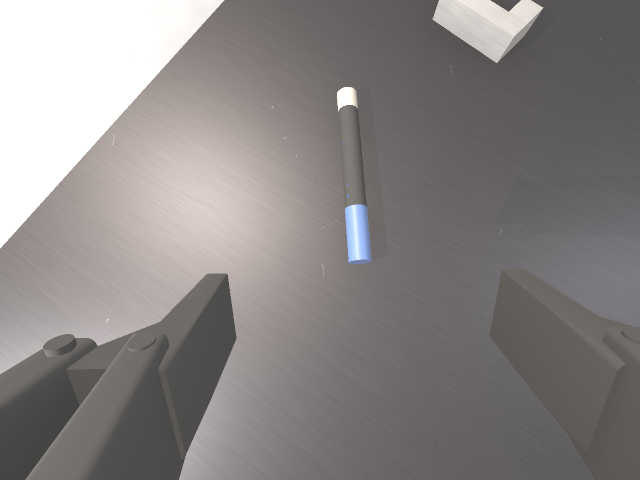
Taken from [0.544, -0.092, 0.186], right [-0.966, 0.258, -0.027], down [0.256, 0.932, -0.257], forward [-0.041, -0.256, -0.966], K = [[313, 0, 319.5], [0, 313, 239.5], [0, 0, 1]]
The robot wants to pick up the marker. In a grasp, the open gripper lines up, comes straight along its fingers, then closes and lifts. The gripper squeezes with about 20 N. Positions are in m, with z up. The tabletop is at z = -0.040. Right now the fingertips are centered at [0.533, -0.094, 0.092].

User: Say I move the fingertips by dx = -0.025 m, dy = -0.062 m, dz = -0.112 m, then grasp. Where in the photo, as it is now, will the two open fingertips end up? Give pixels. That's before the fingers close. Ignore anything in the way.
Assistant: [299, 217] and [410, 215]

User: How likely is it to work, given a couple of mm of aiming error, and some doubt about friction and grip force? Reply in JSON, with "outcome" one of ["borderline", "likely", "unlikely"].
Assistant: {"outcome": "unlikely"}
